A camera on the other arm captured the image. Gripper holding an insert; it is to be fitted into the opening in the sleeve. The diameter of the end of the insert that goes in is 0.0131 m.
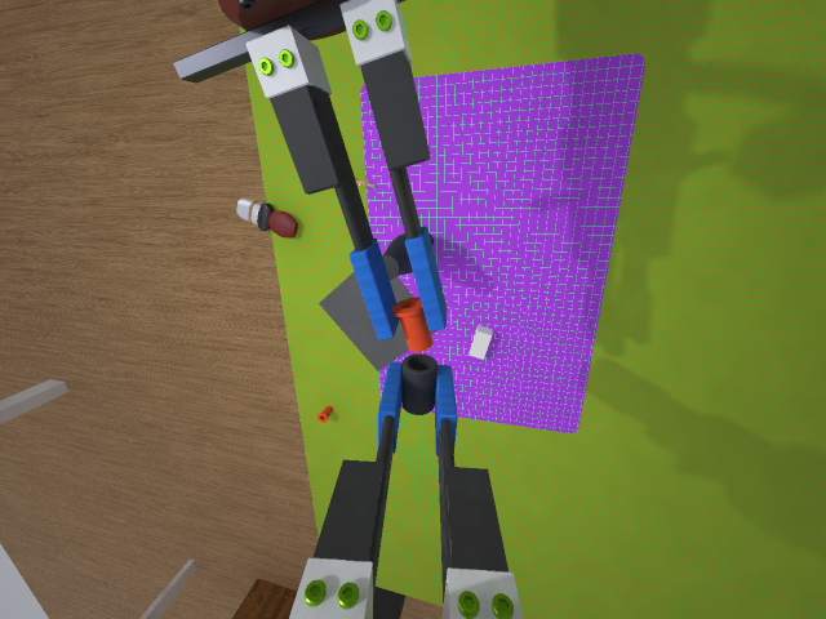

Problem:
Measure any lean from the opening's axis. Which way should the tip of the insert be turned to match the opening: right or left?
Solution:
Left

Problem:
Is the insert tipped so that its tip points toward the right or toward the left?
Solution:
Its tip points toward the right.
